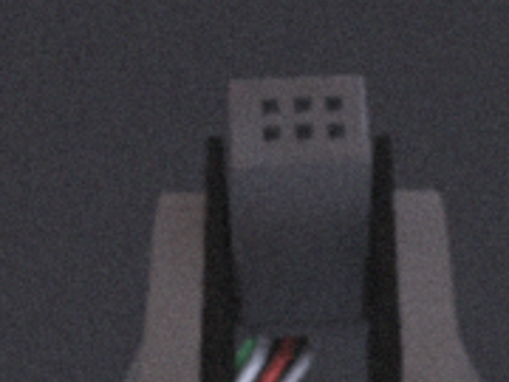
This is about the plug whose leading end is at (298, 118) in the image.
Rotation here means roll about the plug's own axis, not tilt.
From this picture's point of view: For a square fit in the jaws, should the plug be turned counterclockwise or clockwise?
Clockwise
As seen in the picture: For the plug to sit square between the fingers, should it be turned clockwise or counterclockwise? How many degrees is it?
Clockwise, 2°
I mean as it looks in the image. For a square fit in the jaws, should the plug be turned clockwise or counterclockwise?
Clockwise
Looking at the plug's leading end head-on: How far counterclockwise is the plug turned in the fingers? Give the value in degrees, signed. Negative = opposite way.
2
